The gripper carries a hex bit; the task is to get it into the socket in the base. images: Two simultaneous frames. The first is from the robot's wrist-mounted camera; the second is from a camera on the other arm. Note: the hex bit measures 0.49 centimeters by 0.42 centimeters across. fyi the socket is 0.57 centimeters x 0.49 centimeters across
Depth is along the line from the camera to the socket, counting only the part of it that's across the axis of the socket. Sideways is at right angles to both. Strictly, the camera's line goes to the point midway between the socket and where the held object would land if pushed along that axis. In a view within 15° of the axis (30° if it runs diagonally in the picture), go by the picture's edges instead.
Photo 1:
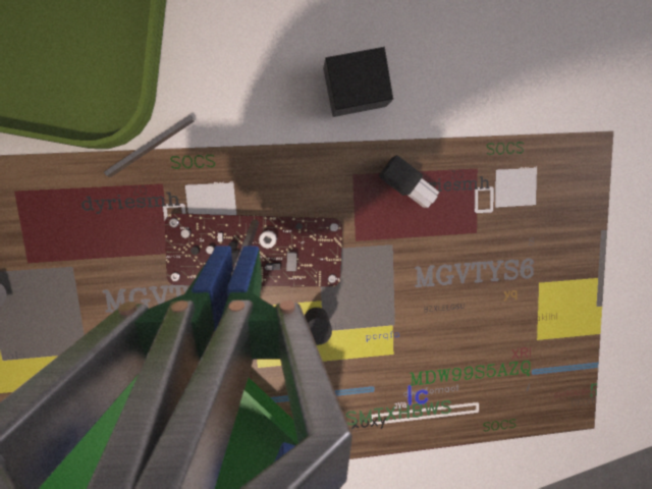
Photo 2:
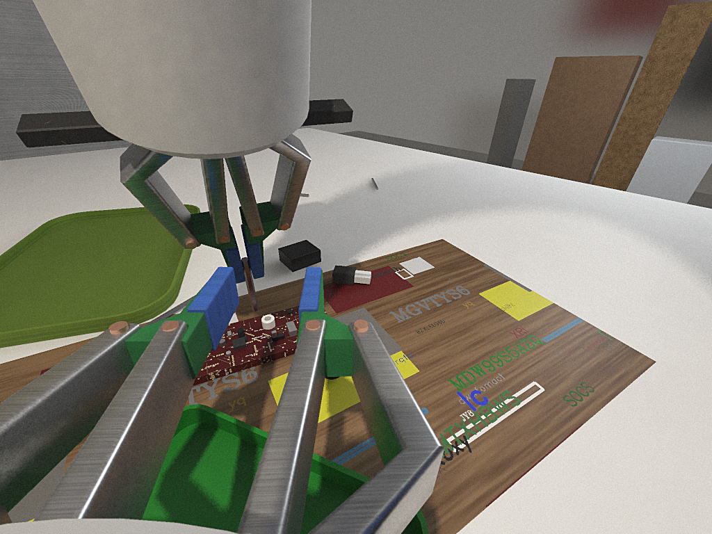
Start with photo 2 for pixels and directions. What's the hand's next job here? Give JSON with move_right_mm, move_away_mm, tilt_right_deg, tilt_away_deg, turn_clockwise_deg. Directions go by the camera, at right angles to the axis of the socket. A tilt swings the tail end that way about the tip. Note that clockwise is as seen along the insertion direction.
{"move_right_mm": 7.5, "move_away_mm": -9.7, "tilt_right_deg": 0, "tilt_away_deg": 20, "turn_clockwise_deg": 2}
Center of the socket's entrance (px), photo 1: [267, 239]
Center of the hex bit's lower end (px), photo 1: [254, 222]
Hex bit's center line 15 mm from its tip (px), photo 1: [250, 234]
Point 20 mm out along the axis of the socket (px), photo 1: [264, 244]
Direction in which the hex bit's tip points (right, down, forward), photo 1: [-0.05, -0.46, 0.88]
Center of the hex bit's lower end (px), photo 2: [255, 309]
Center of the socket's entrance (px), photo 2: [267, 318]
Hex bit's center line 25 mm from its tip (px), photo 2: [251, 291]
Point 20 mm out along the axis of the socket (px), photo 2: [264, 297]
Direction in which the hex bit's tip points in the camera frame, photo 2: [-0.14, 0.62, 0.77]
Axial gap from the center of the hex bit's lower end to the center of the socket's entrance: 3.6 mm
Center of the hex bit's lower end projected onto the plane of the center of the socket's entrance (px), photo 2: [256, 312]
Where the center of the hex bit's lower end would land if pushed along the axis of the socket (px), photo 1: [255, 222]

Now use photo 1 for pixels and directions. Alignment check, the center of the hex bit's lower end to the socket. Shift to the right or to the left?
Right
